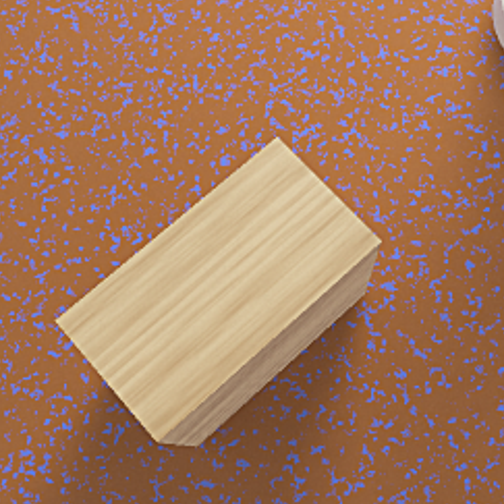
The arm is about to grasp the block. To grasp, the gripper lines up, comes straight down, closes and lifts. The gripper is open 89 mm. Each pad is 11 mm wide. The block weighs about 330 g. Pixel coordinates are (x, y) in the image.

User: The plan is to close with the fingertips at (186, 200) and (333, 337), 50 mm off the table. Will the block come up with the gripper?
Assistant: Yes
